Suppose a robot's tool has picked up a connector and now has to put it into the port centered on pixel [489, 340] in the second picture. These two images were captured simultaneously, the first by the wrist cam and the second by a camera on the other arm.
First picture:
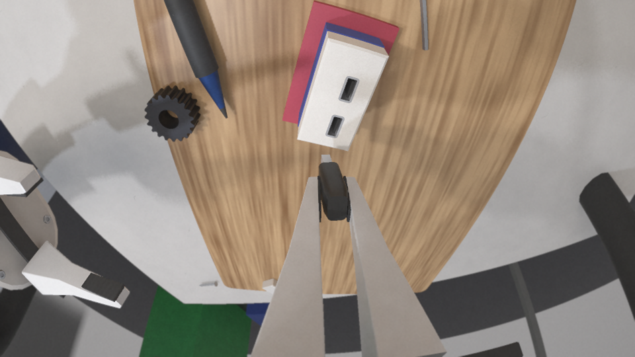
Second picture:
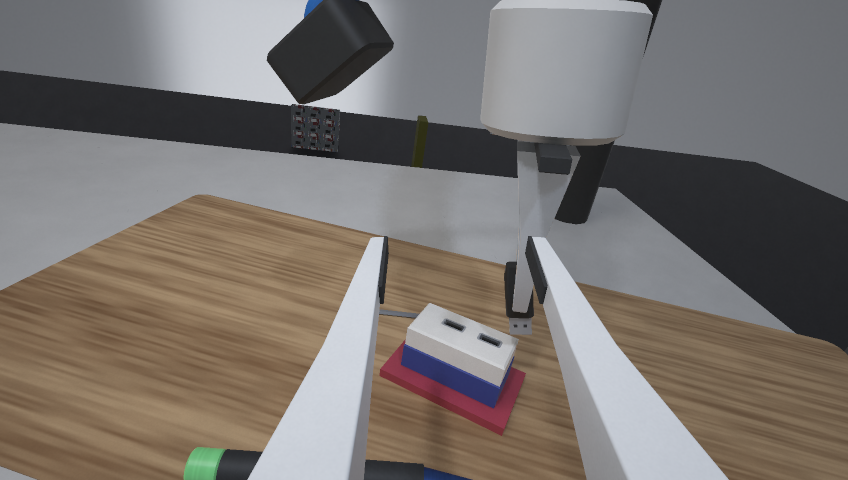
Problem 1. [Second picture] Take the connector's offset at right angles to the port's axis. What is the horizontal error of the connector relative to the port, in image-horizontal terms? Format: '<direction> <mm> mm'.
right 15 mm

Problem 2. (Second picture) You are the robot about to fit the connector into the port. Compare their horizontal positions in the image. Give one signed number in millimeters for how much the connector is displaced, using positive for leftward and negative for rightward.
-15 mm

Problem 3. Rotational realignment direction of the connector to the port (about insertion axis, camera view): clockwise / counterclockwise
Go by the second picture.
clockwise

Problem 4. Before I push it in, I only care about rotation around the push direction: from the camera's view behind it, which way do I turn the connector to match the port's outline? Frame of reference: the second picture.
Clockwise

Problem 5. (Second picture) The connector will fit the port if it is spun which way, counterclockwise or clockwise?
clockwise

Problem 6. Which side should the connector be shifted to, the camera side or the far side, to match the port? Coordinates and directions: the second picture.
The far side, 3 mm.

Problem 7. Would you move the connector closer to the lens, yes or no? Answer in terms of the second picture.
No

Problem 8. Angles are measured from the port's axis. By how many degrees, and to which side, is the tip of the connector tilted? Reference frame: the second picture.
16.3° to the right

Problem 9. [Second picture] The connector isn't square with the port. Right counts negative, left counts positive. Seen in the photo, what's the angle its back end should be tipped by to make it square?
-16.3°
